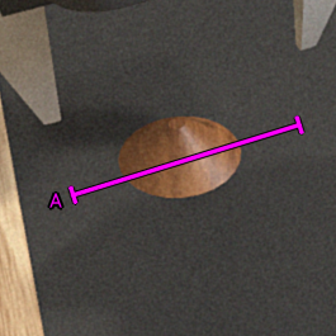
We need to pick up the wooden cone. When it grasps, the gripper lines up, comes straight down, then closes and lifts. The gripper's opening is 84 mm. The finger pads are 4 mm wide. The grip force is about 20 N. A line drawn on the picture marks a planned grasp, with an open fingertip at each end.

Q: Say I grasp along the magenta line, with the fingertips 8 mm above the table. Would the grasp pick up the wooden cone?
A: No
